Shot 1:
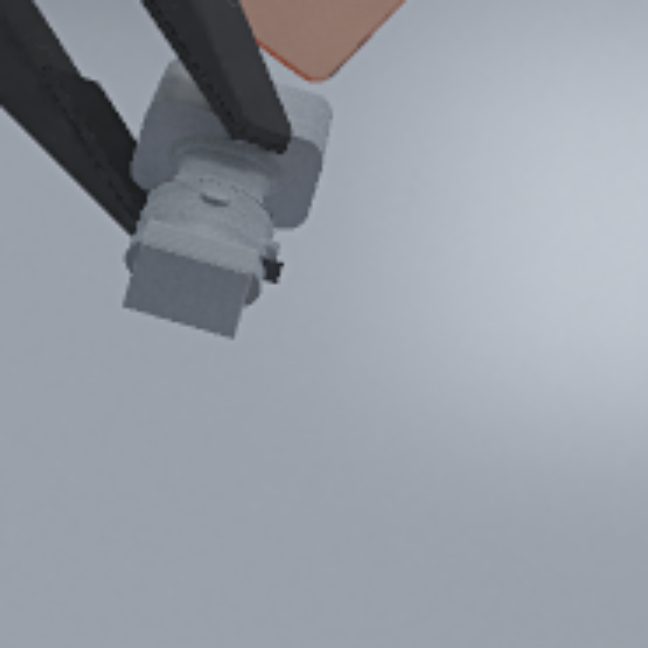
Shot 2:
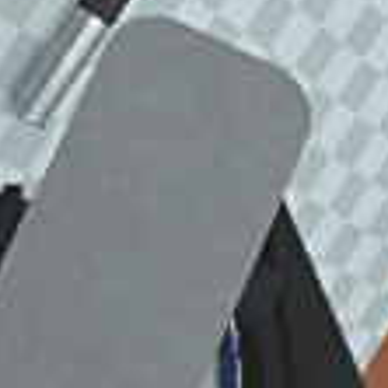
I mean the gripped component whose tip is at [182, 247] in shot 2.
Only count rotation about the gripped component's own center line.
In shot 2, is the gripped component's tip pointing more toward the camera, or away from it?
away
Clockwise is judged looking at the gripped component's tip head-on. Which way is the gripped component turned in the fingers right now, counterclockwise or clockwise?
counterclockwise
